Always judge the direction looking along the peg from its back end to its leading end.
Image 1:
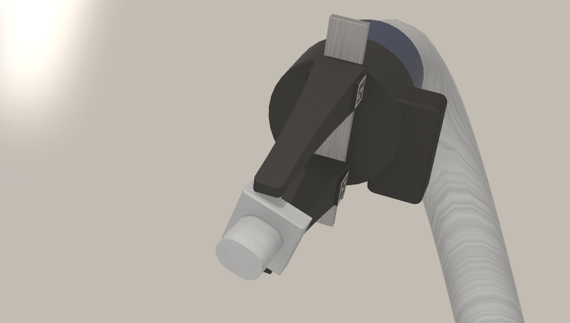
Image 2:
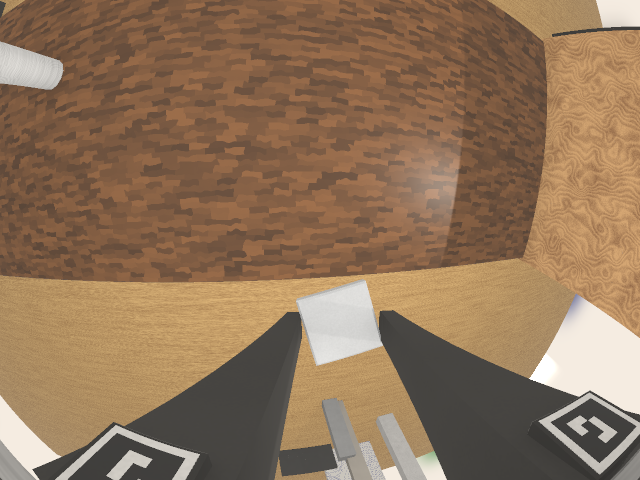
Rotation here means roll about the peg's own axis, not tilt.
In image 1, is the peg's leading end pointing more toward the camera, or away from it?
Toward
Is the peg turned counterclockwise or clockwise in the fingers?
Counterclockwise
